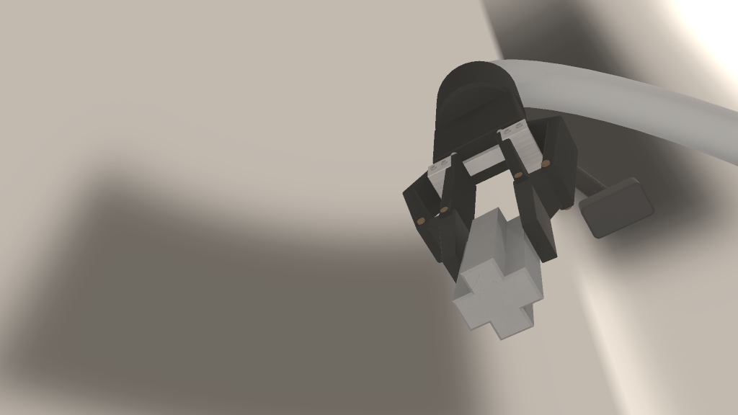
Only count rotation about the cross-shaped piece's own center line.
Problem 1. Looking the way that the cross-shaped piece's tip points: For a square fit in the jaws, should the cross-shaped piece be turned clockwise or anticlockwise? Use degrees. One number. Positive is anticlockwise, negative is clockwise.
3
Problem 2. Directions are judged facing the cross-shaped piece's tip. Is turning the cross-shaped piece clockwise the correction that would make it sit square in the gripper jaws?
Yes
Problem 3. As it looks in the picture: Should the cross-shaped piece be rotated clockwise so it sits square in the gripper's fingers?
Yes
